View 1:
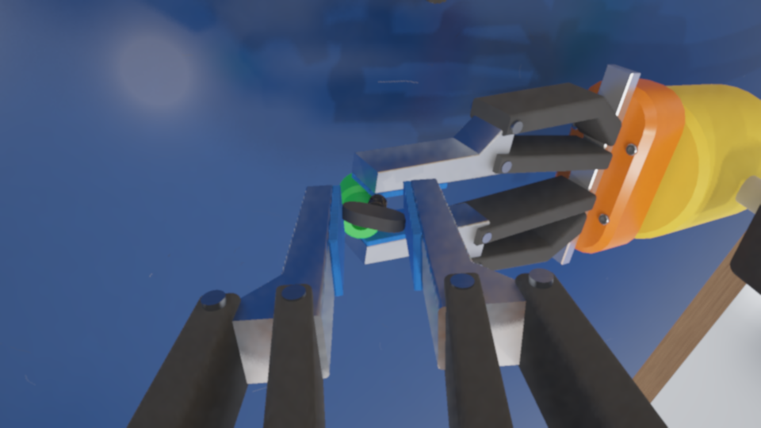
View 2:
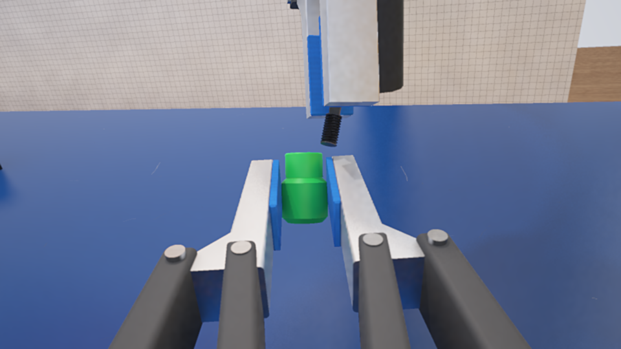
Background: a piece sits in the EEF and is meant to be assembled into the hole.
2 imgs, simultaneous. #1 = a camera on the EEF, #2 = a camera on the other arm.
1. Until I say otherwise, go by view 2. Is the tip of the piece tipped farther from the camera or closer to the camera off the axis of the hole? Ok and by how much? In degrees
Closer, 8.0°

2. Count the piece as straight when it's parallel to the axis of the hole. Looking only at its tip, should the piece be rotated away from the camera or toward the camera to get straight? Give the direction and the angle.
Away from the camera, 8.0°
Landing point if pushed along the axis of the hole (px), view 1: (377, 199)

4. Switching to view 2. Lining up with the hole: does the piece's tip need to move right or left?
Left

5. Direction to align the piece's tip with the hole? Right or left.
Left
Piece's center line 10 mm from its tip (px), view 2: (333, 117)
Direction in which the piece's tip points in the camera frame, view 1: [0.06, -0.24, 0.97]
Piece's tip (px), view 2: (328, 144)
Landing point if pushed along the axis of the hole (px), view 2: (328, 152)

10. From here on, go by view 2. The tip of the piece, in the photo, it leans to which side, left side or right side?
left

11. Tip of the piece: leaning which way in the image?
Left
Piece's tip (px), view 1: (377, 202)

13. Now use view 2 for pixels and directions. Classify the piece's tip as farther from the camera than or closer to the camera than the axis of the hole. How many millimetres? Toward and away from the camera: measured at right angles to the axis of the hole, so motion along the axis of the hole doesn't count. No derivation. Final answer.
Closer, 4.0 mm

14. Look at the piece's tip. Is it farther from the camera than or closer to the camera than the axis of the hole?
Closer
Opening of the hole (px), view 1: (361, 221)
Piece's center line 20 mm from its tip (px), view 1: (372, 219)
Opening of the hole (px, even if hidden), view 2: (303, 153)
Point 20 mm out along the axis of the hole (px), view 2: (302, 96)

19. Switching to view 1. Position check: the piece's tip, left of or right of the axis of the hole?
Right
